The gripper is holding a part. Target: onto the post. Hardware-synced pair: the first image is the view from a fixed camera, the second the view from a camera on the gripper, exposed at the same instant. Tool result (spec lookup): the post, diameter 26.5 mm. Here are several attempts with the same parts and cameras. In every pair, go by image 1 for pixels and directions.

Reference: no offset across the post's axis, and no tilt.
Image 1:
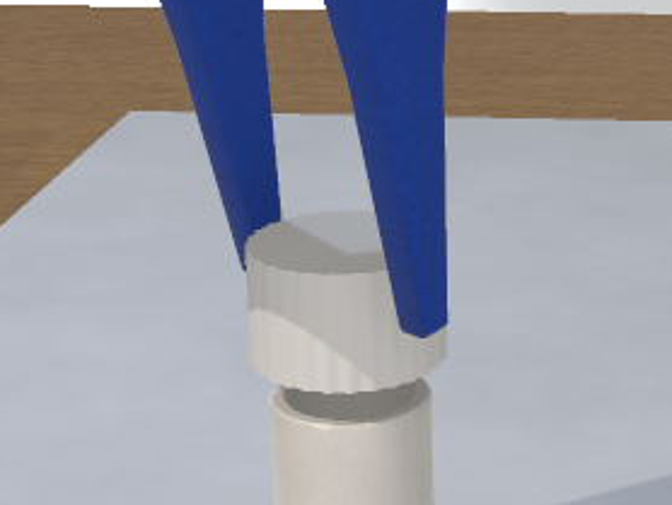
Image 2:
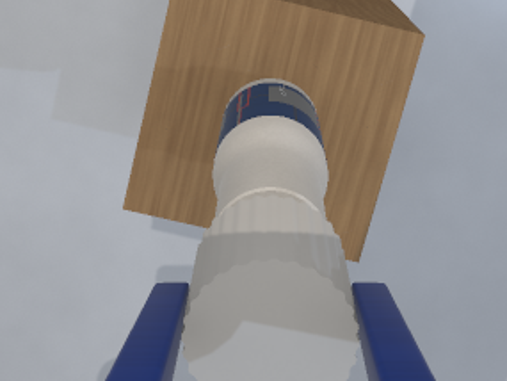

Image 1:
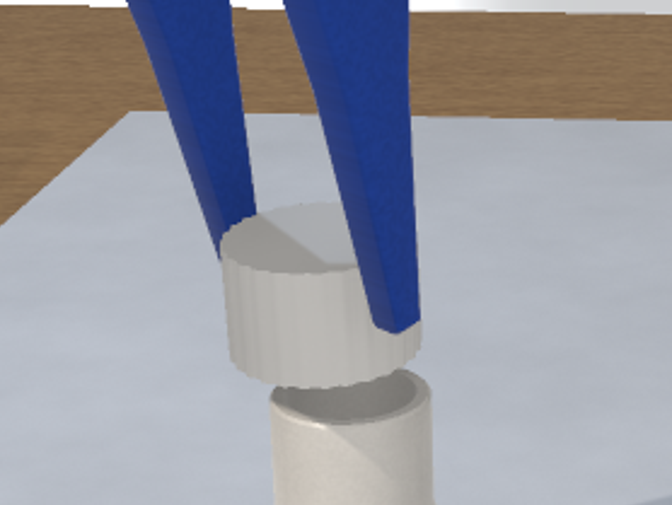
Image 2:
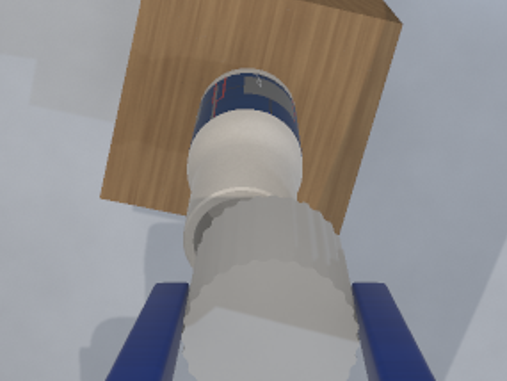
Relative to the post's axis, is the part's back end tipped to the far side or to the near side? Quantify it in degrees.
3 deg to the near side
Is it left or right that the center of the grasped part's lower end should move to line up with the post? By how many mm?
3.7 mm right
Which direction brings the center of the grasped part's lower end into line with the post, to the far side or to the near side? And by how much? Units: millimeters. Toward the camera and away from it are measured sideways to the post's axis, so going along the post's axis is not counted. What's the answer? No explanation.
4.9 mm to the near side
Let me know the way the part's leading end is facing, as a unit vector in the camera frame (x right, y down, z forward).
[0.02, 0.94, 0.35]
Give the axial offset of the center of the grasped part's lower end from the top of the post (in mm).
6.4

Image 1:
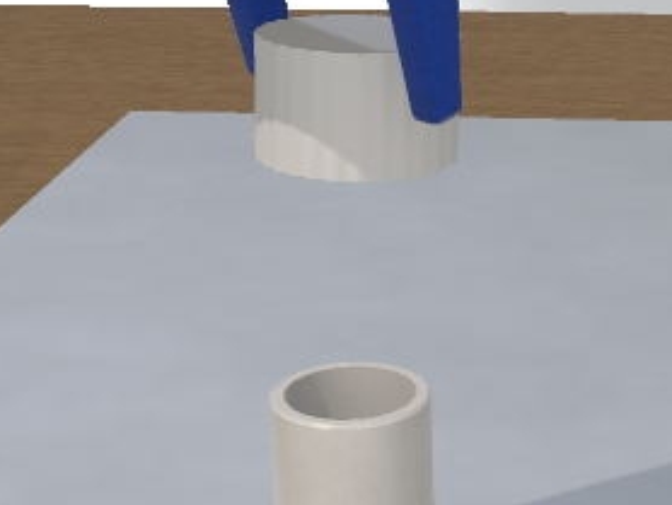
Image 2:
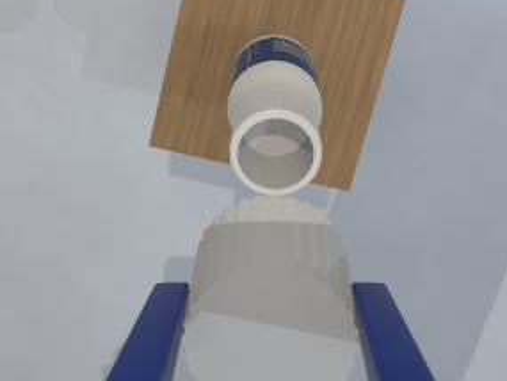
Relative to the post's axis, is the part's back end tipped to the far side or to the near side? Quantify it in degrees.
1 deg to the far side
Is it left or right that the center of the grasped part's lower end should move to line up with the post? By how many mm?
2.2 mm left
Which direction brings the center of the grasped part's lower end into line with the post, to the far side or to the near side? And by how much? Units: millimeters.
0.2 mm to the near side
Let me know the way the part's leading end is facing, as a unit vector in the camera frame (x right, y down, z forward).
[-0.04, 0.96, 0.28]
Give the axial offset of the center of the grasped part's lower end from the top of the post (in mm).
40.3

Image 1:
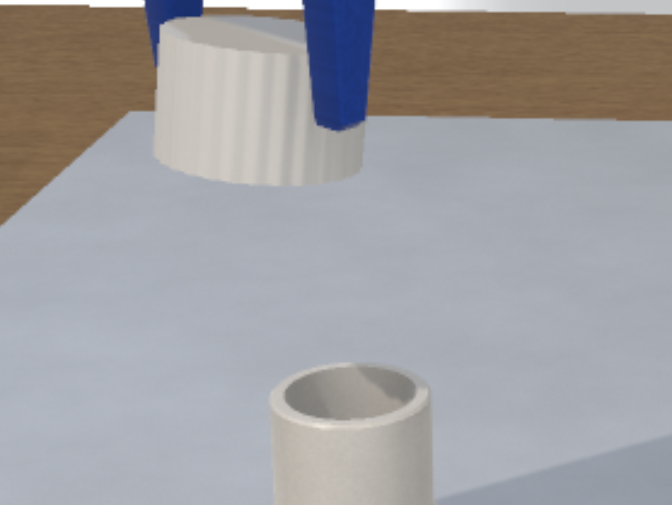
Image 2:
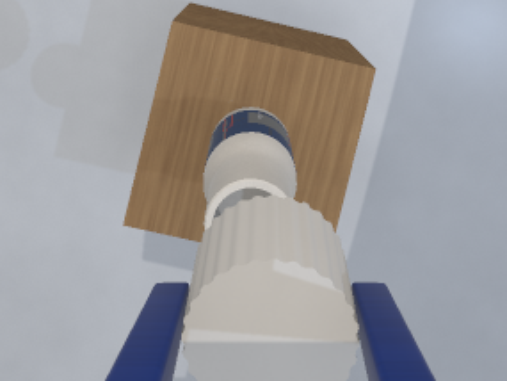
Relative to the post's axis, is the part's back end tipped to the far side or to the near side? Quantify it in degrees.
3 deg to the far side
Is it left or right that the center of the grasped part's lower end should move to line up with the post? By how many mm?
12.9 mm right
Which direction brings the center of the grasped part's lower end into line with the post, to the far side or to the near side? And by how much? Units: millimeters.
5.1 mm to the far side
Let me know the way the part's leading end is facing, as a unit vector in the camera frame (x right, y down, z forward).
[-0.10, 0.96, 0.24]
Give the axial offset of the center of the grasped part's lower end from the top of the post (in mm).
41.7
